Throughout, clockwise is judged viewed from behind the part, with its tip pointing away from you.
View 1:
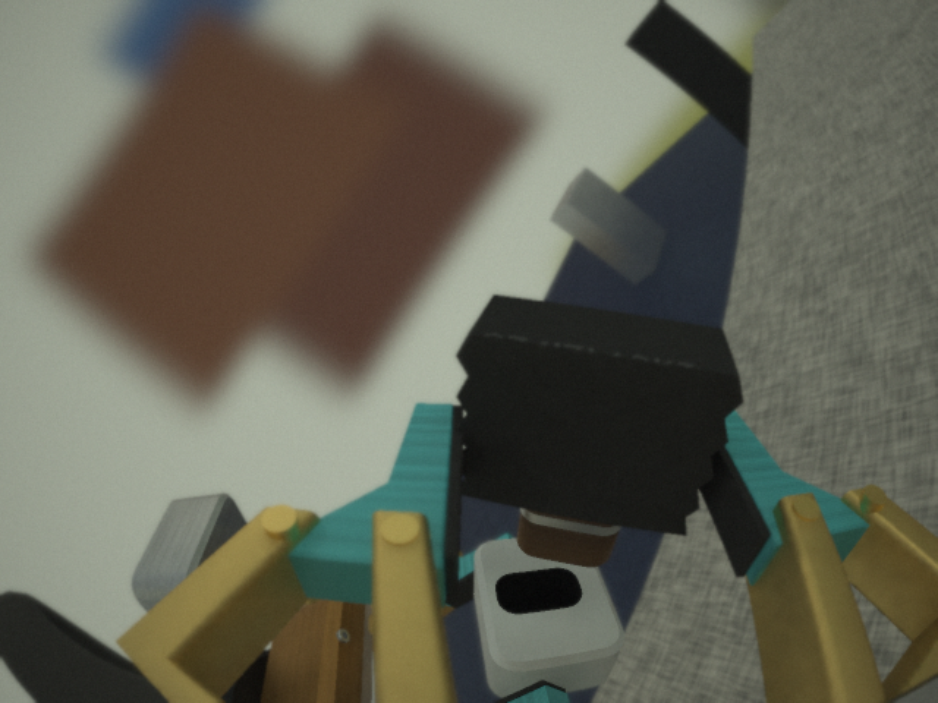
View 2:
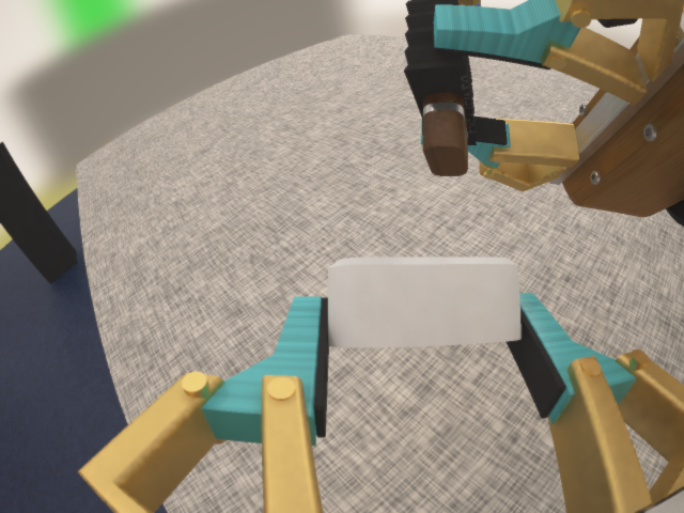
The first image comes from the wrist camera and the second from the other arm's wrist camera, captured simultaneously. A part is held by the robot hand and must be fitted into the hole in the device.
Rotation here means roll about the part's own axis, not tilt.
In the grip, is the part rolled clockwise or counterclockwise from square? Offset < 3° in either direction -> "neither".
clockwise
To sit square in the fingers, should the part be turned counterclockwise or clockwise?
counterclockwise
